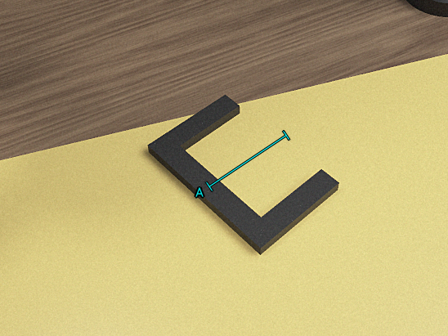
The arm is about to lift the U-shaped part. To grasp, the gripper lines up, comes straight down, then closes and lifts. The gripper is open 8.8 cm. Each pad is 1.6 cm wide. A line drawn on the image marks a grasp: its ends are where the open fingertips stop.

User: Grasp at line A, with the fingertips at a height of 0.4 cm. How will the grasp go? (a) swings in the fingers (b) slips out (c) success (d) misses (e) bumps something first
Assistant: e
